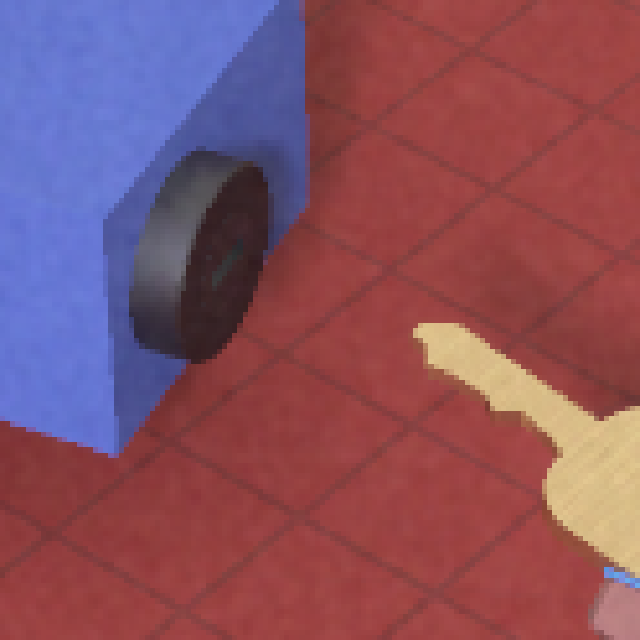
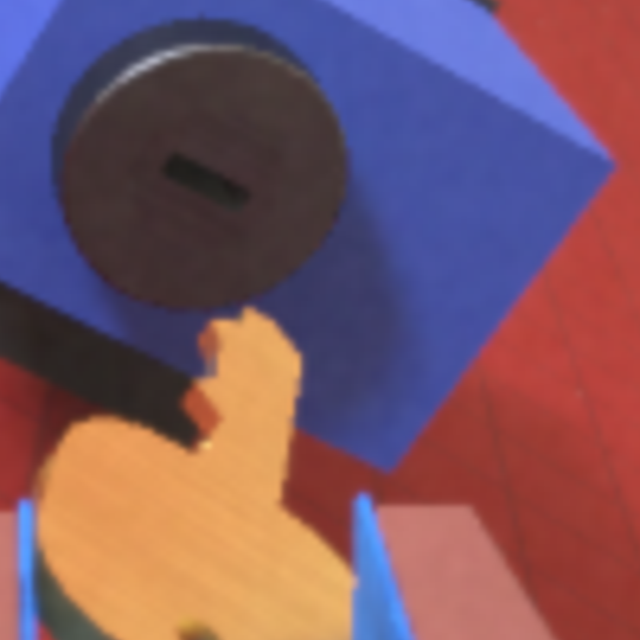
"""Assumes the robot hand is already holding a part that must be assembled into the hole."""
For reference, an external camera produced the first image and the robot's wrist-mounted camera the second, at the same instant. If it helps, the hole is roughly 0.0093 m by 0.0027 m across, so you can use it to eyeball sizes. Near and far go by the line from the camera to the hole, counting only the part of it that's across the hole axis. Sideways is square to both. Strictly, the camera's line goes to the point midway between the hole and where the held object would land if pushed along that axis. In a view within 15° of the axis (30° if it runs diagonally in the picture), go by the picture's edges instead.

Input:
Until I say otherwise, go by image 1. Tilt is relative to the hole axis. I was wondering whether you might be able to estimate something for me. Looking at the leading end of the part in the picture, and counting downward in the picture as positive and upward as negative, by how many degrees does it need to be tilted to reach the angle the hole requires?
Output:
+17°
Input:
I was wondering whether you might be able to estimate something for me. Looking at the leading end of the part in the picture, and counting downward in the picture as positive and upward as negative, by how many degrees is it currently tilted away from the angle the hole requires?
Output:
-17°
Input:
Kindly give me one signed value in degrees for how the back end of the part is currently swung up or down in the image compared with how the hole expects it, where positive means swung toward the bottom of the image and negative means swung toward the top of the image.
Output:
+17°
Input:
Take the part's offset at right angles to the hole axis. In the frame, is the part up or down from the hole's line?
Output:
It's down from the line in the frame.
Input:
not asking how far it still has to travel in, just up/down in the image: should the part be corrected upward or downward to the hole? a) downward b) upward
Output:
b
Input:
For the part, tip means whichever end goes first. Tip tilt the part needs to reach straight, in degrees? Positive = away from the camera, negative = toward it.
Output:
-5°
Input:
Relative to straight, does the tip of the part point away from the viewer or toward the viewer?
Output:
away
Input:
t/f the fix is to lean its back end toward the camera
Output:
false
